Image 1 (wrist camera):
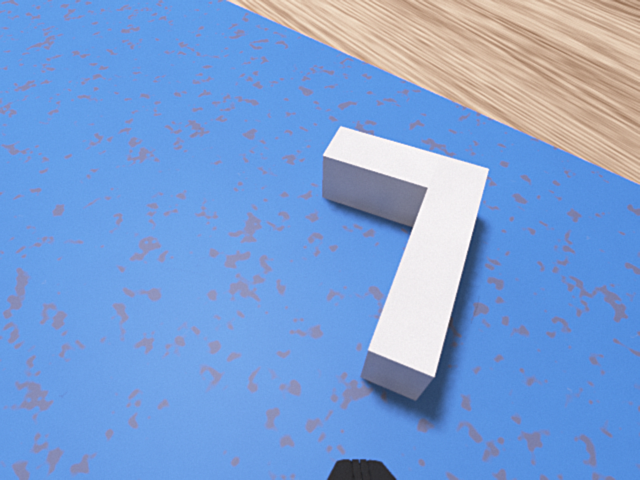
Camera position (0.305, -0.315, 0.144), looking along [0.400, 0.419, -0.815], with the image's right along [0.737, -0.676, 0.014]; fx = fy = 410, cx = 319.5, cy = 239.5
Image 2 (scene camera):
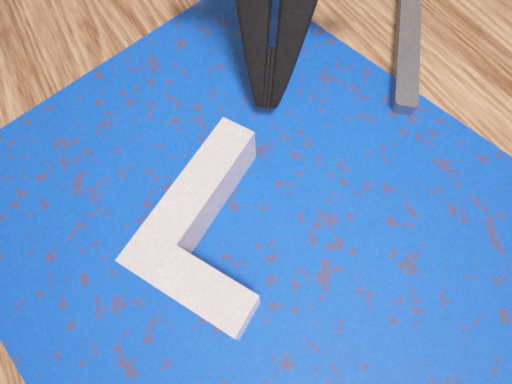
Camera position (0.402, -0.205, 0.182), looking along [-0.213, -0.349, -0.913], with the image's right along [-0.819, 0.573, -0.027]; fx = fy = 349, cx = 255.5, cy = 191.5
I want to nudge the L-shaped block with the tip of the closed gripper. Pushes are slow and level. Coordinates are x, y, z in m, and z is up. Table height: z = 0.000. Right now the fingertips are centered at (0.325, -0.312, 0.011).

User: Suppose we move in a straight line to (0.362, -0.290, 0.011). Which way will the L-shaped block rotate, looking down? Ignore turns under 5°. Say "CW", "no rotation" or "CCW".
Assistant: no rotation

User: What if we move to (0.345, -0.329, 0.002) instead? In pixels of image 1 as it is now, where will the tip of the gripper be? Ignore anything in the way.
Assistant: (441, 465)

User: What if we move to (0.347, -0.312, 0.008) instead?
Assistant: (407, 412)
